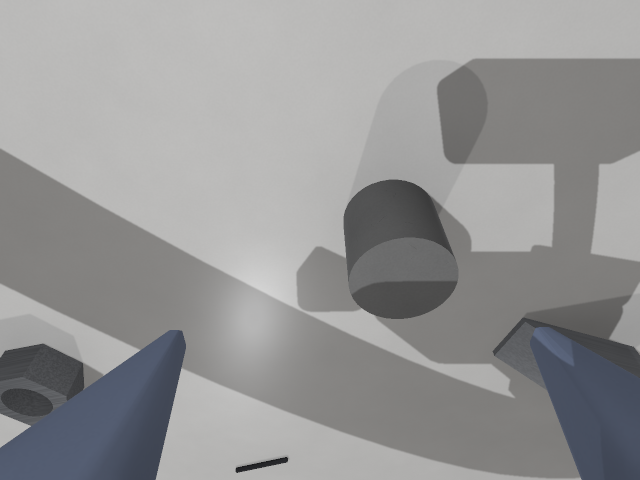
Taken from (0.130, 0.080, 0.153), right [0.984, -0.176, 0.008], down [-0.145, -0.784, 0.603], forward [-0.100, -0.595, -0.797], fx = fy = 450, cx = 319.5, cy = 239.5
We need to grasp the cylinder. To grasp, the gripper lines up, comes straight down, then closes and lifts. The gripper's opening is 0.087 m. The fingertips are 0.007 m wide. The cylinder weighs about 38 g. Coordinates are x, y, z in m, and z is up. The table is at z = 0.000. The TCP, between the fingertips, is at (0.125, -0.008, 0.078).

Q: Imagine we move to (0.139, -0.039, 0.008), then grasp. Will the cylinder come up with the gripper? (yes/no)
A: yes

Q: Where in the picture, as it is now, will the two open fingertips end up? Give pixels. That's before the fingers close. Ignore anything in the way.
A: (283, 251) and (494, 249)

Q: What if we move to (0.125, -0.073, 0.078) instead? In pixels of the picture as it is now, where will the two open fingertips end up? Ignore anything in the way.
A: (253, 464) and (512, 462)

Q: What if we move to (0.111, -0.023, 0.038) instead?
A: (186, 282) and (439, 280)

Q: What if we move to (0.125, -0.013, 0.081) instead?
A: (189, 359) and (534, 356)
